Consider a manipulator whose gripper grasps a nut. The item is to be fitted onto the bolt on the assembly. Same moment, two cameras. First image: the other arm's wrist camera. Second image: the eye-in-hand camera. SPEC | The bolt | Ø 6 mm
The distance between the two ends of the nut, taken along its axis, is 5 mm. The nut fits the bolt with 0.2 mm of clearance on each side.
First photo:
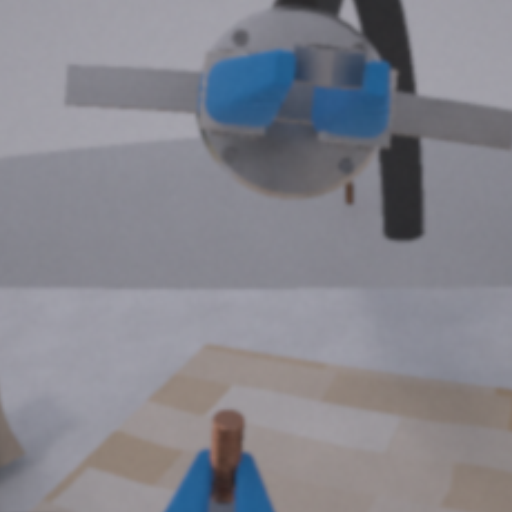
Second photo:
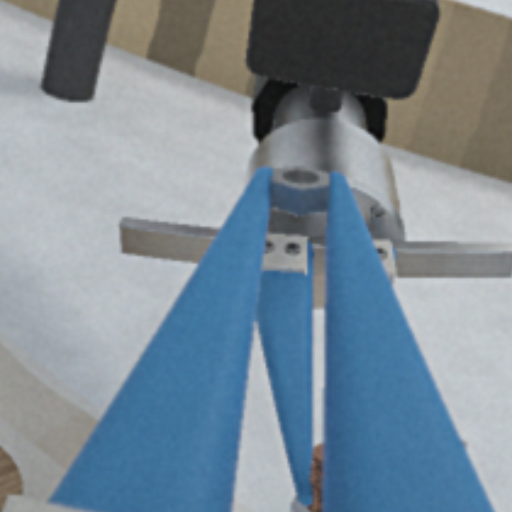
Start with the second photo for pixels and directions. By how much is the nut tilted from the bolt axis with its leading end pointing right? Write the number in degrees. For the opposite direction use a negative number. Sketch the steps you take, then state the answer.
Leading end at (298, 203)
10 mm back along its center line: (303, 150)
If it were straight, that would be at (302, 150)
The difference has a component of 0.2 px right
At about 5.94 px/mm, that's 0.2 / 5.94 = 0.0 mm
Its back end leans asin(0.0 / 10) = 0° that way
Answer: 0

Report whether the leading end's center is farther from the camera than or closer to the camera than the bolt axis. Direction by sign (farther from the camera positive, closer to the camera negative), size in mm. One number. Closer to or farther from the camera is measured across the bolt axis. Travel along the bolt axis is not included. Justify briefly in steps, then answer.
The second photo: leading end at (298, 203), bolt at (327, 450)
The first photo: leading end at (325, 82), bolt at (228, 418)
Let g be the gap along the axis, d the offset away from the second photo's camera, and s the offset to the right in the second photo
s ≈ -9.6 mm
In the second photo it looks 41.6 mm out along the axis: 0.71 g + 0.7 d + 0.03 s = 41.6
In the first photo it looks 46.5 mm out along the axis: 0.77 g - 0.63 d + 0.04 s = 46.5
Solving: g = 60.0 mm, d = -1.0 mm
Answer: -1.0

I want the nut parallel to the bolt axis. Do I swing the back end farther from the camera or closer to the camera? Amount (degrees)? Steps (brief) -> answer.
If it were straight, the nut would be seen about 66° from end-on
It's seen about 66° from end-on
Its back end leans 66 - 66 = 0°
Answer: 0°

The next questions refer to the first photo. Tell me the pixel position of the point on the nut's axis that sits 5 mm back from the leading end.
(329, 48)

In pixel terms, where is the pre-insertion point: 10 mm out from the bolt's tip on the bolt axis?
(232, 373)

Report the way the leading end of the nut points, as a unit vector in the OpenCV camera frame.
[-0.09, 0.90, 0.42]

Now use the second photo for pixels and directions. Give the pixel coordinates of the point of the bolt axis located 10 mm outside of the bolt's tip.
(330, 418)

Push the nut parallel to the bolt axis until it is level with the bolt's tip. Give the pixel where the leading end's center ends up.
(280, 449)

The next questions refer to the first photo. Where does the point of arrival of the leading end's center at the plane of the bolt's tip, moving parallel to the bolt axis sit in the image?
(282, 421)
